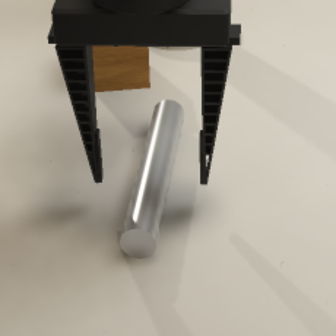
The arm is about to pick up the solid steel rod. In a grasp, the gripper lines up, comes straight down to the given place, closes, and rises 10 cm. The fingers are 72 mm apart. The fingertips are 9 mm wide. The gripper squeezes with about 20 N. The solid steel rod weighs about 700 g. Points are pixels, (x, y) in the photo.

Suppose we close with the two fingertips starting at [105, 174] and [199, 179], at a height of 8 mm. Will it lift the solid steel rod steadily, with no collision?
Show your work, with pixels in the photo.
Way in: clear.
The fingers overlap it by 17 mm from their tips.
Width at the pads: 25 mm
Once gripped, the pads press on it head-on.
Weight: about 700 g
Center of mass: [154, 172], 1 mm horizontally from the middle of where it's gripped
The pads can hold that.
Answer: Yes.
